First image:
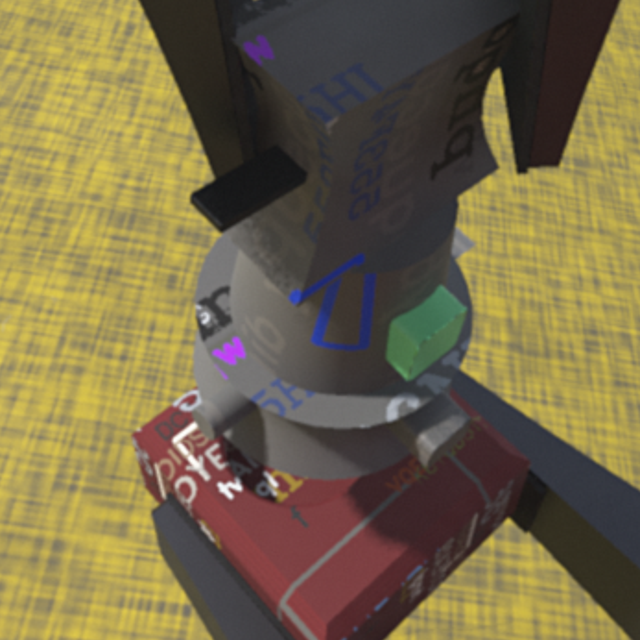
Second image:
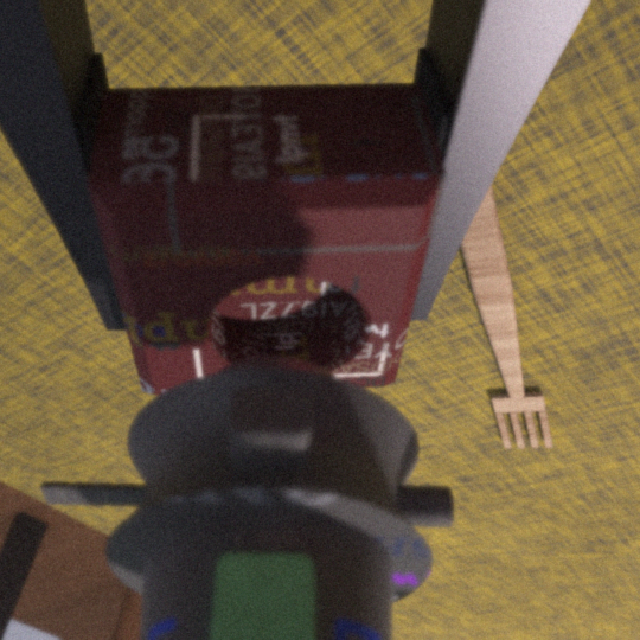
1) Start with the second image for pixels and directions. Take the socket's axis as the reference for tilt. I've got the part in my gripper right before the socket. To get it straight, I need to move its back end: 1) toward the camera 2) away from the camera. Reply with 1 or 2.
2
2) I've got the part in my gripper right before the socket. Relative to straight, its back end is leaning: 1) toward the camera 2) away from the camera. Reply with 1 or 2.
1
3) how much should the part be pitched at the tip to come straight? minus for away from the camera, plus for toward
+4°
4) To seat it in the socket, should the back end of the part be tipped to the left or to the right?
right
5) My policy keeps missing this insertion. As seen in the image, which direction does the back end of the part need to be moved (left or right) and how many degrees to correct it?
Right, 4 degrees
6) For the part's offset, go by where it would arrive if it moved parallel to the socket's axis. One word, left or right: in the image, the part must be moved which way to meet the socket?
right
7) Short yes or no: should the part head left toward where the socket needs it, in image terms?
No
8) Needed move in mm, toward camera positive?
-1.4 mm
